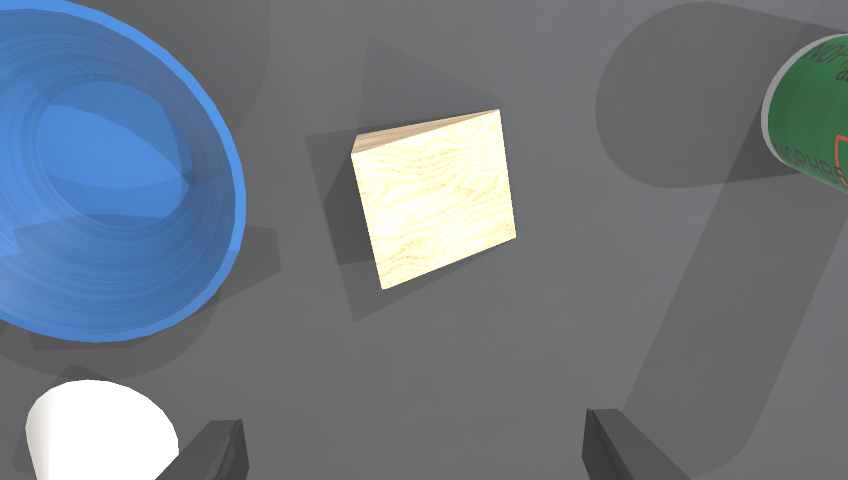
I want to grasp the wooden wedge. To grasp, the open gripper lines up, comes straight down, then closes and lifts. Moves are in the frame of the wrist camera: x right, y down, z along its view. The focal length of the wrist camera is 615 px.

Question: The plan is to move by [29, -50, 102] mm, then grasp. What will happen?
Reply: A finger hits the wooden wedge on the way in.

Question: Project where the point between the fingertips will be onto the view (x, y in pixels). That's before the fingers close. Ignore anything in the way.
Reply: [494, 218]

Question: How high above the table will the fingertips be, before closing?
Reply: 19 mm

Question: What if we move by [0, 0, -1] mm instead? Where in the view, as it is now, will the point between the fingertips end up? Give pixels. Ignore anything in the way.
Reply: [415, 440]

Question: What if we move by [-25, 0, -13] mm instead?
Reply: [286, 460]

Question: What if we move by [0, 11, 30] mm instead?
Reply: [417, 442]

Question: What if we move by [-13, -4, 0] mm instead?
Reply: [352, 418]

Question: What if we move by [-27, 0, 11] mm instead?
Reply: [300, 422]
